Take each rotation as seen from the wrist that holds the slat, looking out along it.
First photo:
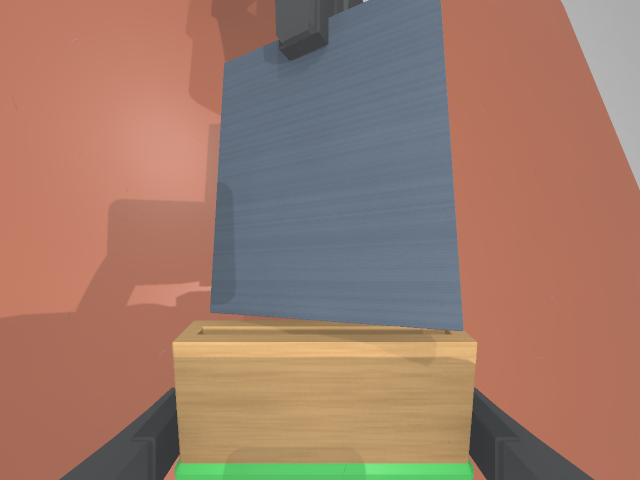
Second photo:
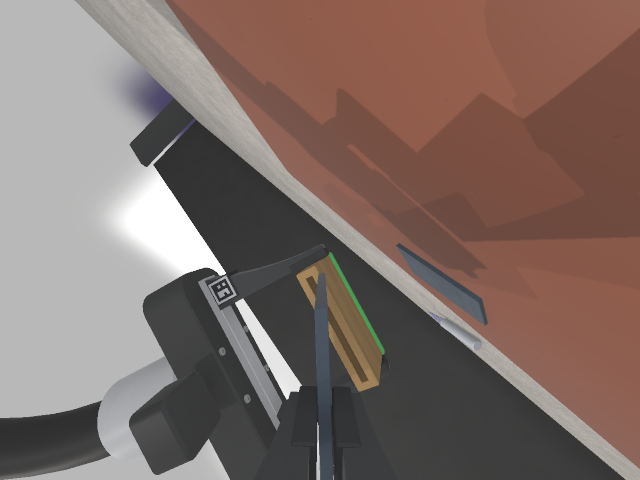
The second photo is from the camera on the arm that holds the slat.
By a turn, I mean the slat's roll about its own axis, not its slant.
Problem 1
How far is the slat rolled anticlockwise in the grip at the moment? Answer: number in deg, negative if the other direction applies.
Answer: 3
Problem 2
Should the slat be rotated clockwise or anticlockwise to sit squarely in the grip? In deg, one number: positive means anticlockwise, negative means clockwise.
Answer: -3
